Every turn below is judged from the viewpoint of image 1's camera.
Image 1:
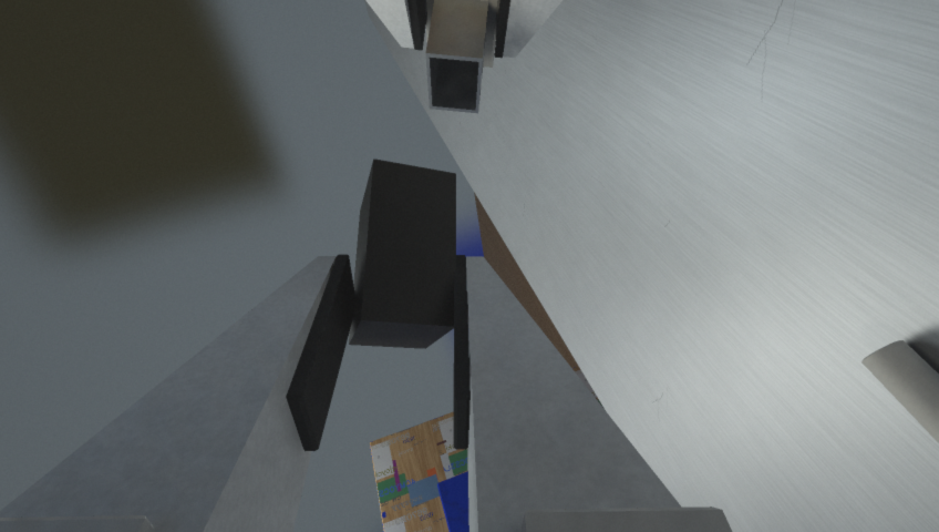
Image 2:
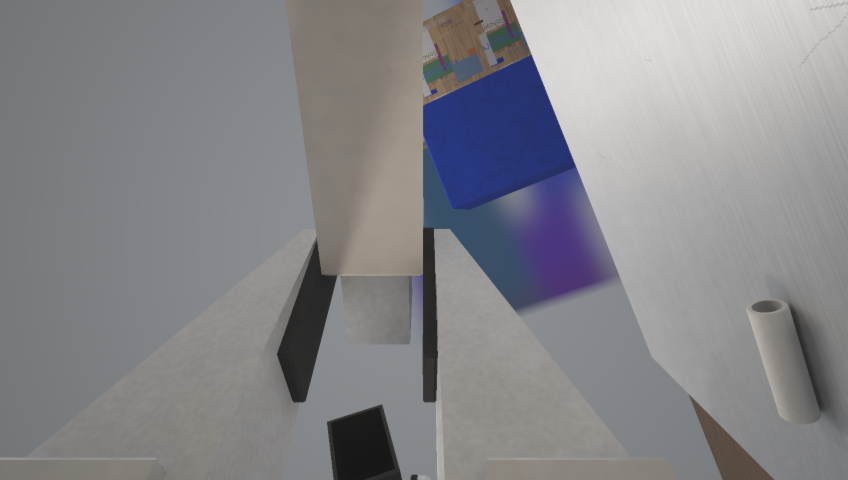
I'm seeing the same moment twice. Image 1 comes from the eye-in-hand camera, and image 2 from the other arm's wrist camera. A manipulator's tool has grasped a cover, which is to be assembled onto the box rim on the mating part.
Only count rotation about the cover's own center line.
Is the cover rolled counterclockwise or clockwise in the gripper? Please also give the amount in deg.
17° clockwise
